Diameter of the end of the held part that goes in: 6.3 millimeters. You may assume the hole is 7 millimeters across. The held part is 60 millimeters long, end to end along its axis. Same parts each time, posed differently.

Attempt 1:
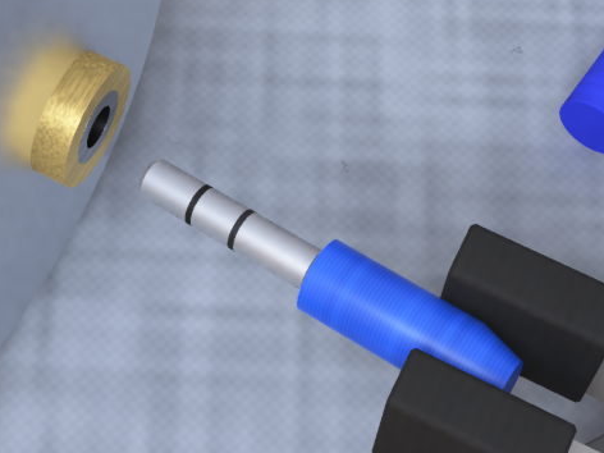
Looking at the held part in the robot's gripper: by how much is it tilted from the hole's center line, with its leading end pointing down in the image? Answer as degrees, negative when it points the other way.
-4
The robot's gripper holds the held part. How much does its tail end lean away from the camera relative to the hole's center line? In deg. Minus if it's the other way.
-9
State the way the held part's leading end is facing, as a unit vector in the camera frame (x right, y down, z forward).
[-0.82, -0.42, 0.40]

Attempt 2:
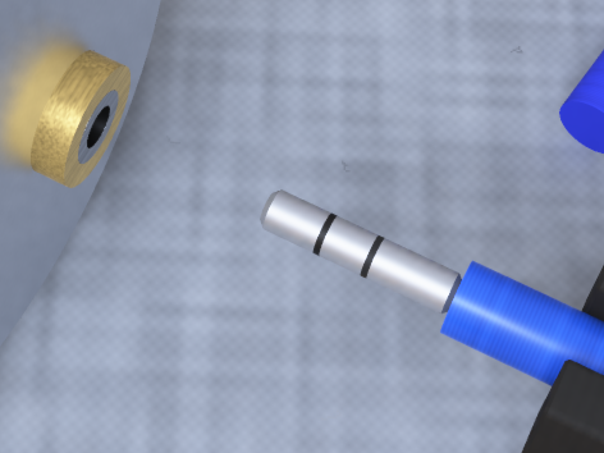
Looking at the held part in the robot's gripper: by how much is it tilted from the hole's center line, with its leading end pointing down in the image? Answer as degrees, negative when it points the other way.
0
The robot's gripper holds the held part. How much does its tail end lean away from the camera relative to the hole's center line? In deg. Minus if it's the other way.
0
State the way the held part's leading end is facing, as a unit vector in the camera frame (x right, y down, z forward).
[-0.89, -0.39, 0.24]

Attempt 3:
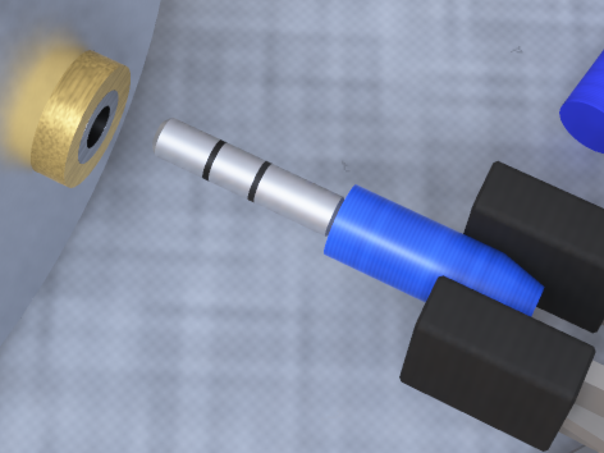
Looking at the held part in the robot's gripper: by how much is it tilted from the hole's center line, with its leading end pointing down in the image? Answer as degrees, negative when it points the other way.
0
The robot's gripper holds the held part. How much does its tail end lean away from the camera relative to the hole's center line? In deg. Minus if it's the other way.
0
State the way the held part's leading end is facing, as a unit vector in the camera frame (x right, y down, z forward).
[-0.89, -0.39, 0.24]

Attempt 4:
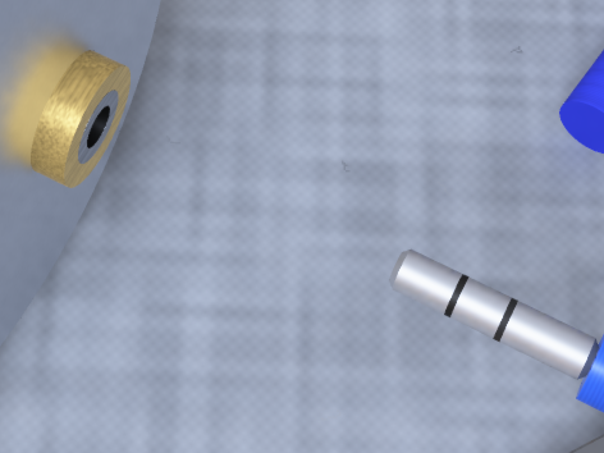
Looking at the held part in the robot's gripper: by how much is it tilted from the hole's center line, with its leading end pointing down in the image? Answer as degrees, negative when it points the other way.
-1
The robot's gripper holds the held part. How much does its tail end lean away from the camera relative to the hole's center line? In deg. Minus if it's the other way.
0
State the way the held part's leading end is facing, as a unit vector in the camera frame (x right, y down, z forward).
[-0.88, -0.40, 0.24]

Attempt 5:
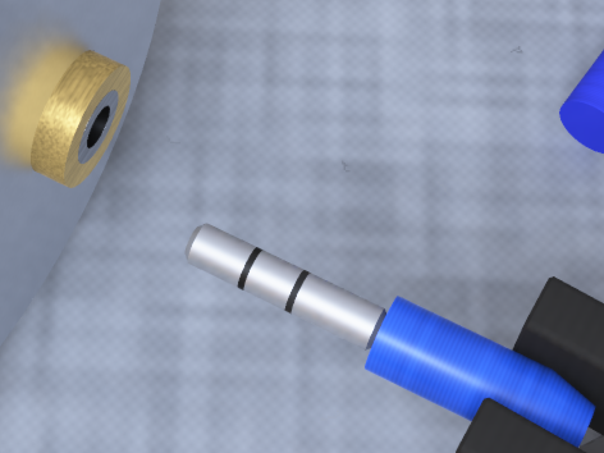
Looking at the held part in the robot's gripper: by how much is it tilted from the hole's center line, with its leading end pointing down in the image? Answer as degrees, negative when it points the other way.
0
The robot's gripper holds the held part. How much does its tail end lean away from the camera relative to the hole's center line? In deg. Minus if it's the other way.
0
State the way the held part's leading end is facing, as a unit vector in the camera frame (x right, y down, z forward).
[-0.89, -0.39, 0.24]

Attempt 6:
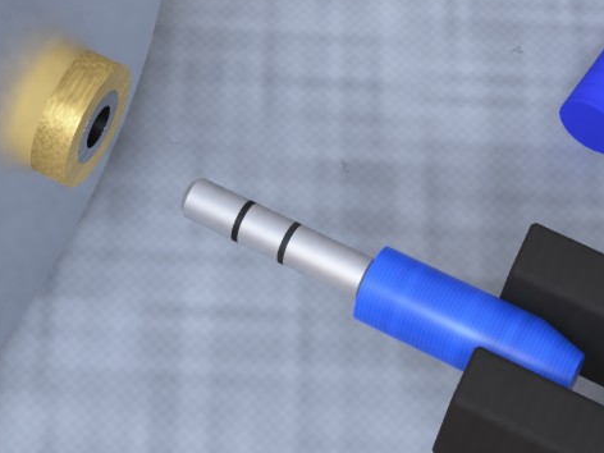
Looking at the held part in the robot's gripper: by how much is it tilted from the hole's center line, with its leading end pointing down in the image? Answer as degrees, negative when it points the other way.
0
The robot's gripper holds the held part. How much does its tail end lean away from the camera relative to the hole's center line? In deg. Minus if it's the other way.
-7
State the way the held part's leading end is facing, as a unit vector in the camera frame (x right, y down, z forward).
[-0.86, -0.37, 0.36]

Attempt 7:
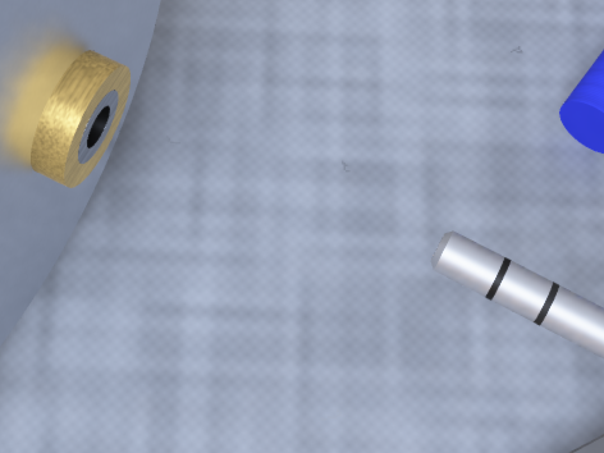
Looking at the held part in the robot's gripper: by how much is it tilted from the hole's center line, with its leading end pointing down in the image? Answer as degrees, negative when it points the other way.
-2
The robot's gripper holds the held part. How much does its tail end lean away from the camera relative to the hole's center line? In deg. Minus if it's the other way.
4
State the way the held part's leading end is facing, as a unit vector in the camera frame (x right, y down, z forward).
[-0.88, -0.44, 0.17]

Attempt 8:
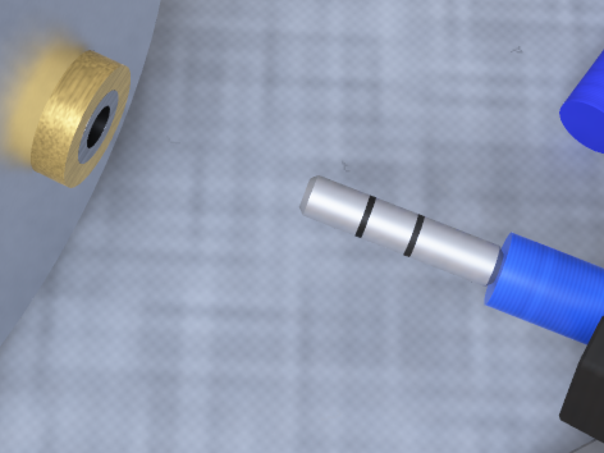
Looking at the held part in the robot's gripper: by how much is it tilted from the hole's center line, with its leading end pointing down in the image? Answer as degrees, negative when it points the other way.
4
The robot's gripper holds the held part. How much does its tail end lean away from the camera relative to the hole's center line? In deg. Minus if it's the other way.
8
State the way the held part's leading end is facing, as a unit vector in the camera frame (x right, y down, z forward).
[-0.93, -0.35, 0.10]
